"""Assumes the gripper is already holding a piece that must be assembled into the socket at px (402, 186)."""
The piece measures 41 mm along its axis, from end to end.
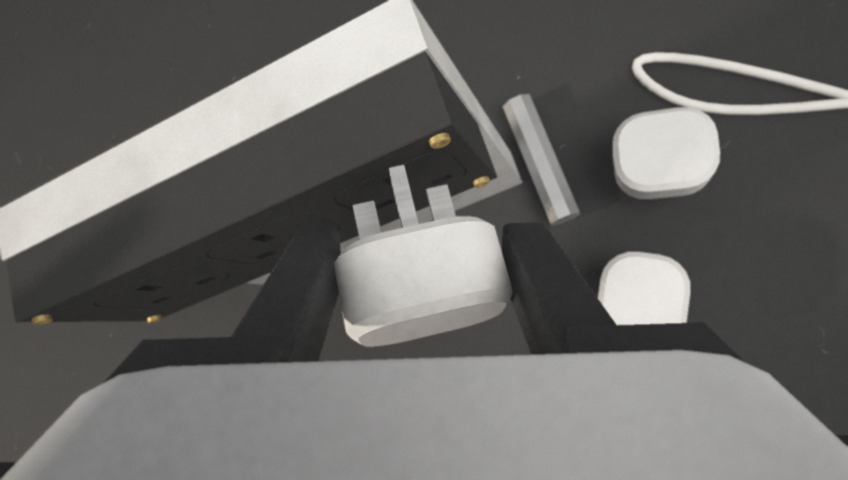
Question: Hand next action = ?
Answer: Tilt the piece's back end 4.2° to the right and 4.4° further from the camera, pivoting on its leading end. Roll it 20.2° anticlockwise, as seen from its back end. Shift the piece 0.9 mm to the right and 24.6 mm further from the camera. Then slide it straight in.
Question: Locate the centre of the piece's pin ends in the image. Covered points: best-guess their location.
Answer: [398, 182]
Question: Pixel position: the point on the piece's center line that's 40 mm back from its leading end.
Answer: [431, 321]
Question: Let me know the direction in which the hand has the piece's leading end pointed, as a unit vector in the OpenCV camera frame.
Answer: [-0.23, -0.92, 0.31]
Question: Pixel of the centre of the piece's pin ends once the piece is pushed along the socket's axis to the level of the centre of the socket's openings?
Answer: [390, 159]
